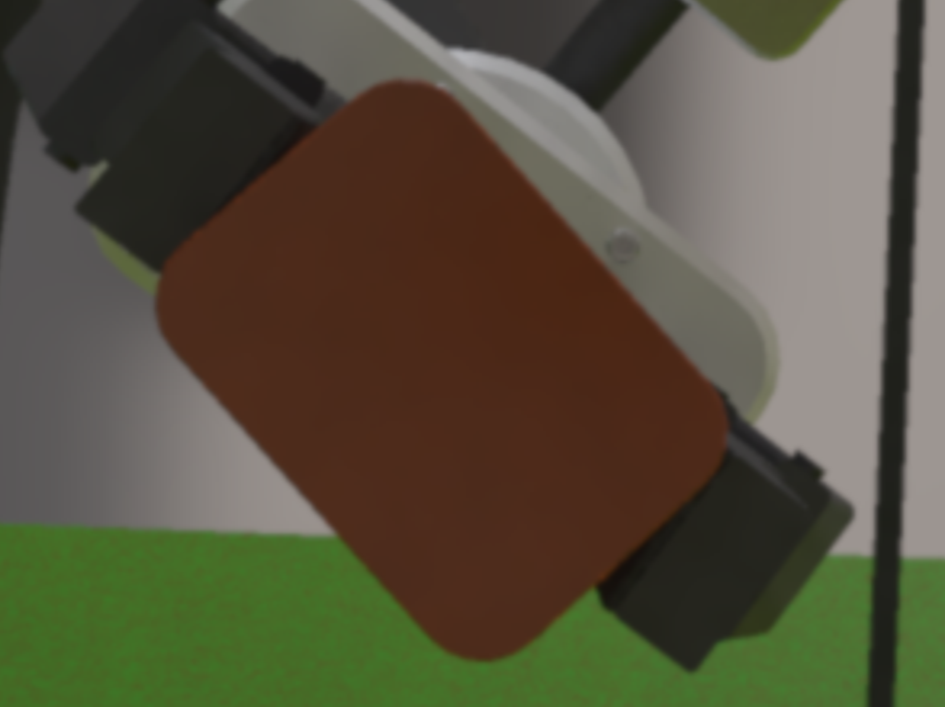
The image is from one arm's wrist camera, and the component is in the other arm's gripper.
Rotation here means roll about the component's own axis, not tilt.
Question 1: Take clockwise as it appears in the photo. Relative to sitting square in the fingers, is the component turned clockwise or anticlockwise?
clockwise

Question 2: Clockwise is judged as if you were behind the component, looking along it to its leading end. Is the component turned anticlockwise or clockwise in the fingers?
anticlockwise

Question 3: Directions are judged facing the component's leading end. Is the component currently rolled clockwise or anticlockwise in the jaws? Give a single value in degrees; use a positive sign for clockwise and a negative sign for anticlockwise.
10
